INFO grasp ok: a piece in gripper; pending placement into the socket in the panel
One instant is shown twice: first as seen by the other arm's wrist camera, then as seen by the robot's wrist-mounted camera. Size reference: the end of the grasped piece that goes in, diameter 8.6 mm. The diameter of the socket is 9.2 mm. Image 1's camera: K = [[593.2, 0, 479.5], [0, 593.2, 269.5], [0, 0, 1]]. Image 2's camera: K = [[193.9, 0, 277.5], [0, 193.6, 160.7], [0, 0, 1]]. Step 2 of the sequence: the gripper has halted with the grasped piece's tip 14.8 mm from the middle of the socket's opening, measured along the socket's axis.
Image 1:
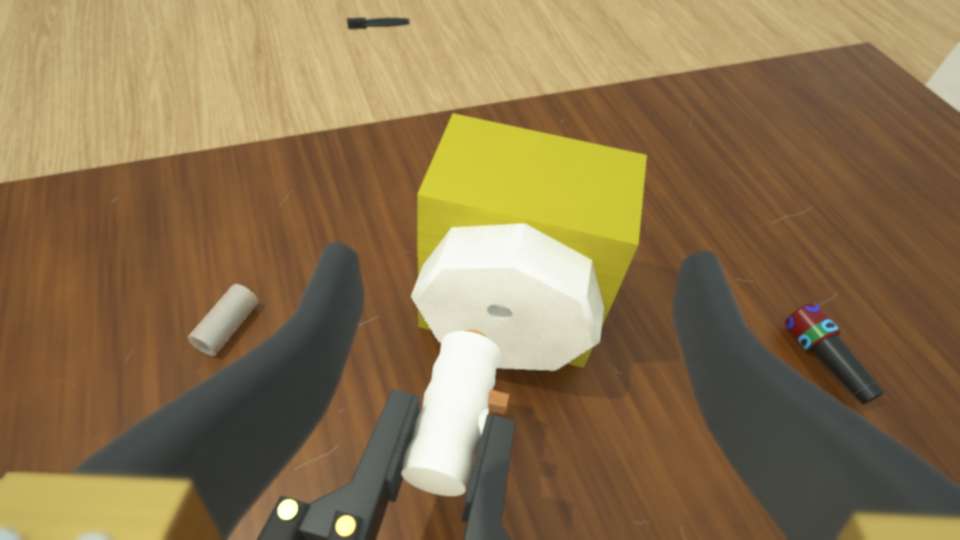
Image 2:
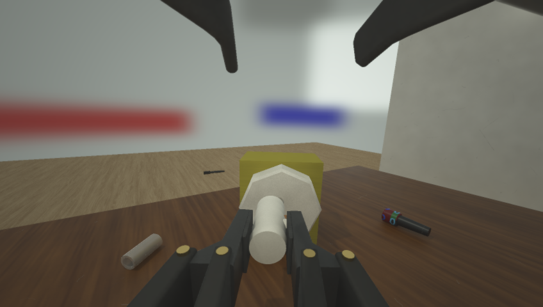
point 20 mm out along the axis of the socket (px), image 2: (278,214)

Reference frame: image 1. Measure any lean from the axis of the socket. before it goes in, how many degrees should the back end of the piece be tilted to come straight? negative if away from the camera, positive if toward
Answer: -2°

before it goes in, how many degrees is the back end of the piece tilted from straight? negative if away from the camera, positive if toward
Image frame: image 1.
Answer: +2°

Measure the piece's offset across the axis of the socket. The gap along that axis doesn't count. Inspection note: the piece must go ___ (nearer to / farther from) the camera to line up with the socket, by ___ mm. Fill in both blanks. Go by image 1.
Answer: Farther from, 3.8 mm

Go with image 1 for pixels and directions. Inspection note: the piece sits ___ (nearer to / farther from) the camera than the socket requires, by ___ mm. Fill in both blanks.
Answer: Nearer to, 3.8 mm
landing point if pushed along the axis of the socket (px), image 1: (485,302)
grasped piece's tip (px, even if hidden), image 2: (271,205)
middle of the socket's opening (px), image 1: (499,312)
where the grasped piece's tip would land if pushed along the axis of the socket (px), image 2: (271,197)
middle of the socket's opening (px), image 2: (278,202)
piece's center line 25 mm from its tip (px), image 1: (455,403)
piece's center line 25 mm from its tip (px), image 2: (269,222)
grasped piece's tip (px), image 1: (475,337)

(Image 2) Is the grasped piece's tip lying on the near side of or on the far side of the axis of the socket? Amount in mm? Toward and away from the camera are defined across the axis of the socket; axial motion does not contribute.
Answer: 4.1 mm to the near side

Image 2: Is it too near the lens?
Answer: Yes

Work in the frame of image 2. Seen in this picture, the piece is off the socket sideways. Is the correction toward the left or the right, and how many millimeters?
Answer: Toward the right, 5.7 mm

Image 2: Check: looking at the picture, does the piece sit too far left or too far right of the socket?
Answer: Too far left
